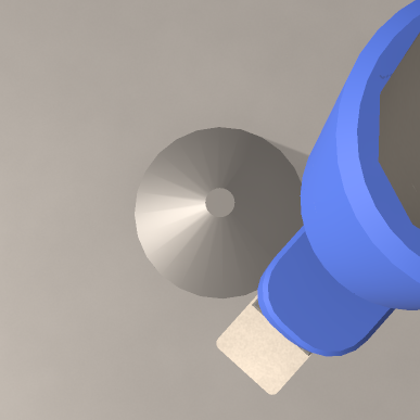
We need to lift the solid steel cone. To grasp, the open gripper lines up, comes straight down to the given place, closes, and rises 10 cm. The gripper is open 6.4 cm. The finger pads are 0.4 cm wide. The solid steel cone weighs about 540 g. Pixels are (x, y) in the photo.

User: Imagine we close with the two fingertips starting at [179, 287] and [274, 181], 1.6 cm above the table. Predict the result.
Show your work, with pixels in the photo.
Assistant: Way in: clear.
The fingers overlap it by 1.7 cm from their tips.
They meet a corner or a slope.
That's too steep for friction to hold.
Answer: It slips out of the fingers as they lift.
